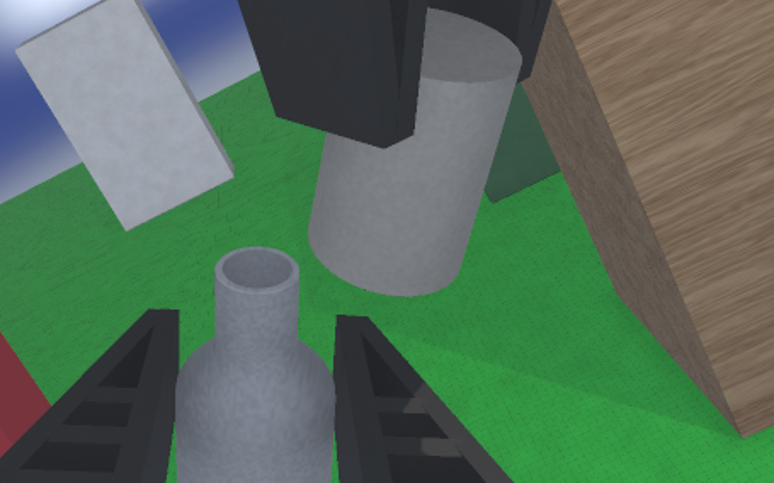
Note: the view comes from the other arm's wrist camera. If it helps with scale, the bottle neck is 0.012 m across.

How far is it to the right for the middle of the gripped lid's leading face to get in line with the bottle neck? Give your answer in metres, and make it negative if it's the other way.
-0.0162

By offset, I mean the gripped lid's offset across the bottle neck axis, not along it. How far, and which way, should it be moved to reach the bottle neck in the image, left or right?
16.2 mm left

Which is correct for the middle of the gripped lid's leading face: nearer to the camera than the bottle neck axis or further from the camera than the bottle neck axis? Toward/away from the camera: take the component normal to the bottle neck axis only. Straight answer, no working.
nearer

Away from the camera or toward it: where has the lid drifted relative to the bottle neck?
Toward it

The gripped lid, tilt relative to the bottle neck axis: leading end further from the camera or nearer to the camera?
further

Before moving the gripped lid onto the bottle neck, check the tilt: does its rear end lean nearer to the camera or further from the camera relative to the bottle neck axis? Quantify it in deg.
nearer, 5.9°
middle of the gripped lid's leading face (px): (383, 246)
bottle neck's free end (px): (257, 268)
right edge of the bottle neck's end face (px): (299, 270)
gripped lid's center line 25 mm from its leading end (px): (428, 61)
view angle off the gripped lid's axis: 53.9°
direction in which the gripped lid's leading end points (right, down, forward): [-0.12, 0.87, 0.49]
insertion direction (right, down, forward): [-0.01, 0.92, 0.39]
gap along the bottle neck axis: 0.0126 m
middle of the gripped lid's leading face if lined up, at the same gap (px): (258, 188)
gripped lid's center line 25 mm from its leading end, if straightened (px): (399, 49)
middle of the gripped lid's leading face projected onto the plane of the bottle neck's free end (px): (376, 332)
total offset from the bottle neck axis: 0.0207 m
